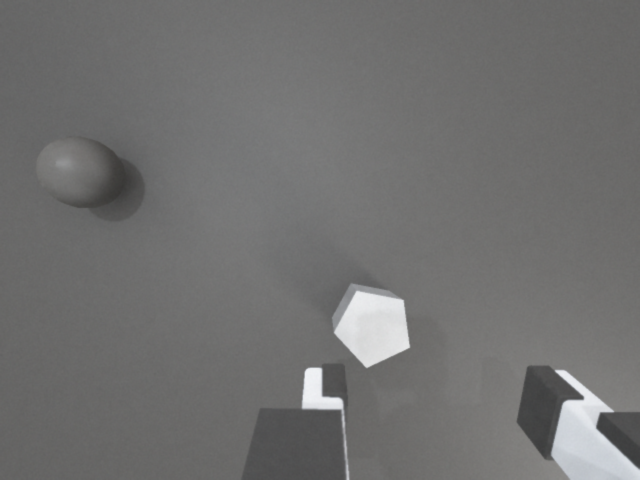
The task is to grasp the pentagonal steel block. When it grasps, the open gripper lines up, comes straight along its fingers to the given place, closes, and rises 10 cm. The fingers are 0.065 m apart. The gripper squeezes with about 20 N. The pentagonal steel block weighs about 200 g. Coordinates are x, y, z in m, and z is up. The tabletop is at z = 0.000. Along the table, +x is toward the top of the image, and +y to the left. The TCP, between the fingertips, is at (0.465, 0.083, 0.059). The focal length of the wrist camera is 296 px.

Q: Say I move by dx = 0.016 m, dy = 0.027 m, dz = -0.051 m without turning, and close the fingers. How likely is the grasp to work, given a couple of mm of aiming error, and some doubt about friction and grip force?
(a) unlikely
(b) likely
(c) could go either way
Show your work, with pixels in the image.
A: Open fingertips: (287, 315) and (406, 316)
Their height above the table: 0.008 m
Way in: clear.
The fingers overlap it by 0.026 m from their tips.
Width at the pads: 0.033 m
Once gripped, the pads press on it head-on.
Weight: about 200 g
Center of mass: (369, 319)
The pads can hold that.
Answer: b
